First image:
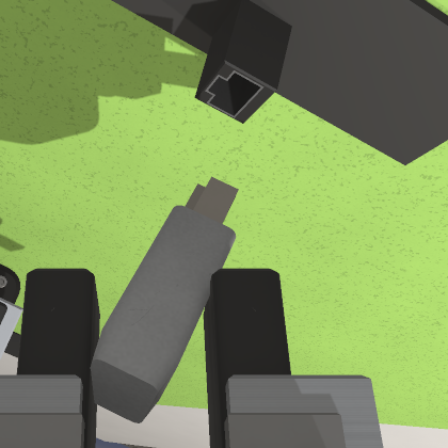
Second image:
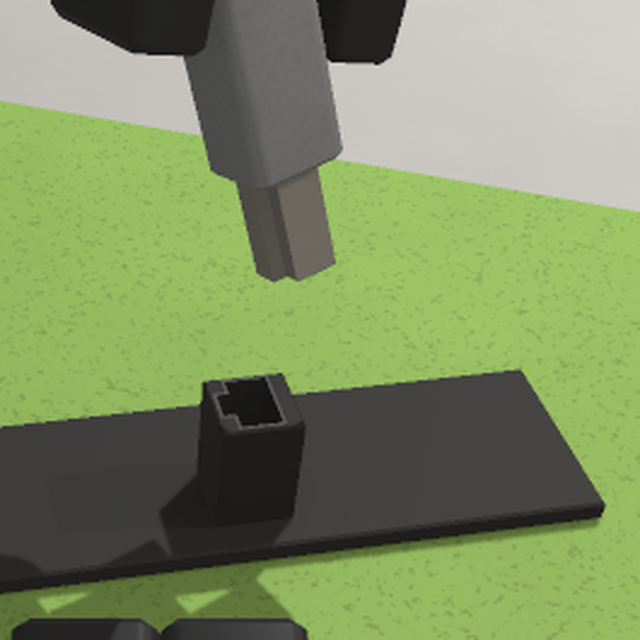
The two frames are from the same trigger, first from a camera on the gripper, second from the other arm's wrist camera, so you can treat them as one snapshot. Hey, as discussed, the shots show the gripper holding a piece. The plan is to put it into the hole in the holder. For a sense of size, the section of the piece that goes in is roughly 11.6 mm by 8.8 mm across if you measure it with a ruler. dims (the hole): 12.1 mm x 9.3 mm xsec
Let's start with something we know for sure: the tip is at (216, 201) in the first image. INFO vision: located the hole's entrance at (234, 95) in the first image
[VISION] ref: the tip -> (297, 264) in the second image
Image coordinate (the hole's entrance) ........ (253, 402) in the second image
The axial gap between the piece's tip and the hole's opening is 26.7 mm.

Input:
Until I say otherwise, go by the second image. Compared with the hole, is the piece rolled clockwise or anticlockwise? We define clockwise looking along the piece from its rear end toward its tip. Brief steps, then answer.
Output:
Across its tip, its midline runs from (271, 276) to (322, 252)
Matched to the hole, that would run from (268, 274) to (325, 255)
So it's rolled about 15° anticlockwise
=> Anticlockwise

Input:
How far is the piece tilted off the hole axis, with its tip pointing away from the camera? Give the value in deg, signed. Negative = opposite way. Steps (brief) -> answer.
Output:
If it were straight, the piece would be seen about 59° from end-on
It's seen about 68° from end-on
Its rear end leans 68 - 59 = 9° further from the camera, so its tip points nearer to the camera
=> -9

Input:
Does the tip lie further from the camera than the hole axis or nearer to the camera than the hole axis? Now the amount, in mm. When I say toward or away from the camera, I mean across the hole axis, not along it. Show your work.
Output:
The second image: tip at (297, 264), hole at (253, 402)
The first image: tip at (216, 201), hole at (234, 95)
Let g be the gap along the axis, d the offset away from the second image's camera, and s the offset to the right in the second image
s ≈ 4.4 mm
In the second image it looks 20.3 mm out along the axis: 0.8 g + 0.6 d - 0.01 s = 20.3
In the first image it looks 22.5 mm out along the axis: 0.74 g - 0.52 d + 0.42 s = 22.5
Solving: g = 26.7 mm, d = -1.7 mm
=> Nearer, 1.7 mm

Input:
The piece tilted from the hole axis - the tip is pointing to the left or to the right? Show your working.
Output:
Tip at (297, 264)
30 mm back along its center line: (252, 52)
If it were straight, that would be at (322, 57)
The difference has a component of 70.5 px to the left
At about 7.59 px/mm, that's 70.5 / 7.59 = 9.3 mm
Its rear end leans asin(9.3 / 30) = 18° that way, so its tip points to the right
=> Right

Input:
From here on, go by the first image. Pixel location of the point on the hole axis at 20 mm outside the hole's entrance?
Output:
(215, 164)

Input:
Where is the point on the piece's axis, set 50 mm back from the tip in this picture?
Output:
(130, 368)

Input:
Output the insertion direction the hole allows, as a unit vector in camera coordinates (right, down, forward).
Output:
[0.26, -0.90, 0.35]

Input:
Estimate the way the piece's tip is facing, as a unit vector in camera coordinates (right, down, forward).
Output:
[0.38, -0.70, 0.61]

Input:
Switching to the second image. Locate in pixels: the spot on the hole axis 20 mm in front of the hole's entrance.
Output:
(264, 295)

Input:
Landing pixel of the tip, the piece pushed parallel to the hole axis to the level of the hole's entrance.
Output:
(279, 410)

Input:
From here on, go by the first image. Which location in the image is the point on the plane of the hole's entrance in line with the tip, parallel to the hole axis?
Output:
(240, 109)

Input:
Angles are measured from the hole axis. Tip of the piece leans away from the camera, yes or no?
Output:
Yes

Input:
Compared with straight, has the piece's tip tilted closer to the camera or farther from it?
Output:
Farther from the camera.

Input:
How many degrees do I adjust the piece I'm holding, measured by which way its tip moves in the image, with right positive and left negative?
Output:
-9°
